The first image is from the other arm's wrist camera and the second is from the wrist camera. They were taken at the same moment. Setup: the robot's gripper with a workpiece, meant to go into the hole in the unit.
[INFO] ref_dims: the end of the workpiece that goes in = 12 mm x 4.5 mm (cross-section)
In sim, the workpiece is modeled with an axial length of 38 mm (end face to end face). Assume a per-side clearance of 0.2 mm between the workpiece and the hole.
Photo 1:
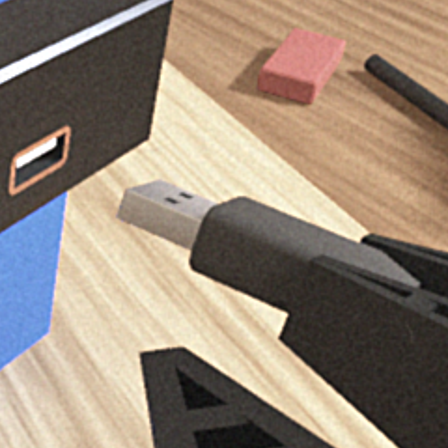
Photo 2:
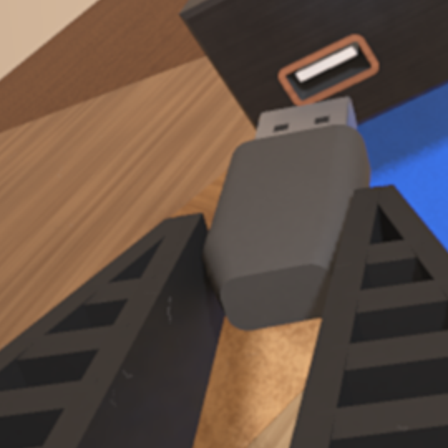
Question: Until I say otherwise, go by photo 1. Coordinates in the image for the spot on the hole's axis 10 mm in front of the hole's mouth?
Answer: (95,185)

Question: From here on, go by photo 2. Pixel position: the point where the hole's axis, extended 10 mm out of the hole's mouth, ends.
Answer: (318,101)

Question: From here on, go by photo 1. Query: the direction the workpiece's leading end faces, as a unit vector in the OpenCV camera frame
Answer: [-0.81, -0.37, 0.45]

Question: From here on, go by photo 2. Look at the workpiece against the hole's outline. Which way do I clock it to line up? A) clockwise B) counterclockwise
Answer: B

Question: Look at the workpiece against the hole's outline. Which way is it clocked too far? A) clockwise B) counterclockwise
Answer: A

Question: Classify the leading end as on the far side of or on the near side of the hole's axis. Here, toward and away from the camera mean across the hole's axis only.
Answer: Near side

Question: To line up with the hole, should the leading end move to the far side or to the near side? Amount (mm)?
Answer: 0.8 mm to the far side

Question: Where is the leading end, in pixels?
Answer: (309,119)

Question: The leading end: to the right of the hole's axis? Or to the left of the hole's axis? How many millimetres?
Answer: 0.5 mm left

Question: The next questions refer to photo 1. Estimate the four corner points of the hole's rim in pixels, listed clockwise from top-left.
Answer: (15,160), (66,131), (62,159), (12,189)

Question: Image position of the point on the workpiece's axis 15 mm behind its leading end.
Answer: (235,239)

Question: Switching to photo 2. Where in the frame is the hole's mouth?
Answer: (328,71)

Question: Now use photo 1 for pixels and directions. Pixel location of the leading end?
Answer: (137,197)

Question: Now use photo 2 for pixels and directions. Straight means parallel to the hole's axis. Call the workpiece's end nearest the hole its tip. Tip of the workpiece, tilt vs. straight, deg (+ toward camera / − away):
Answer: -2.1°

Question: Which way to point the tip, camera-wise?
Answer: Toward the camera.

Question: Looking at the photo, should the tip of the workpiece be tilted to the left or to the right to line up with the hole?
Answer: To the right.

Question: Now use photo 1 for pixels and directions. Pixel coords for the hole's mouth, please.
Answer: (40,159)

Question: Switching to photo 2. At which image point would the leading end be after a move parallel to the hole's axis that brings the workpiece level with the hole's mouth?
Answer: (326,65)

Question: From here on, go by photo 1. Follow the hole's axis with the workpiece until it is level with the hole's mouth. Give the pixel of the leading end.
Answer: (41,154)

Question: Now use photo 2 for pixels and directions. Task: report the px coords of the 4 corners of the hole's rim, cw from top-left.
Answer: (283,75), (356,39), (373,67), (301,102)

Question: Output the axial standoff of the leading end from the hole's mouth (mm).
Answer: 16.9
